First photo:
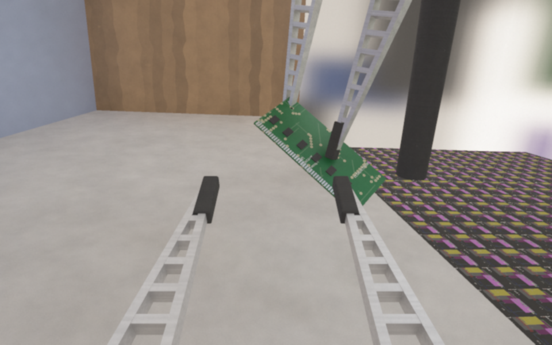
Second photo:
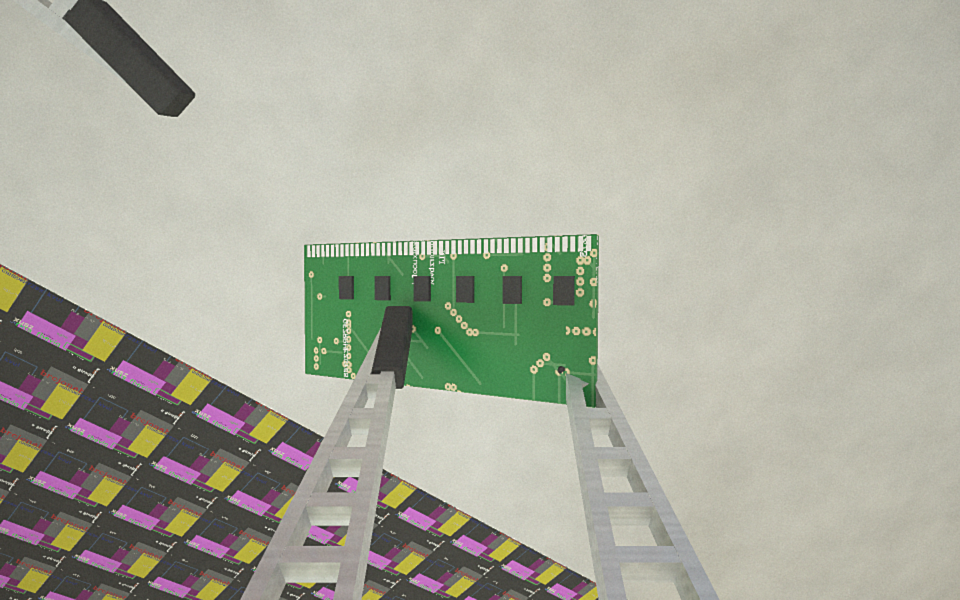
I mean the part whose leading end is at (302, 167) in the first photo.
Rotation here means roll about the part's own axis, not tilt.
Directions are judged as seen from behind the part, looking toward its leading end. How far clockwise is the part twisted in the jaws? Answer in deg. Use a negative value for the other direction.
-29

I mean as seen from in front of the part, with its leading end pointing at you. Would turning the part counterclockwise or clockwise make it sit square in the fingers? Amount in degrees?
counterclockwise, 29°

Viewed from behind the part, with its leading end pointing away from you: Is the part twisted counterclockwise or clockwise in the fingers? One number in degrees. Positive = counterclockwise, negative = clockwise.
29
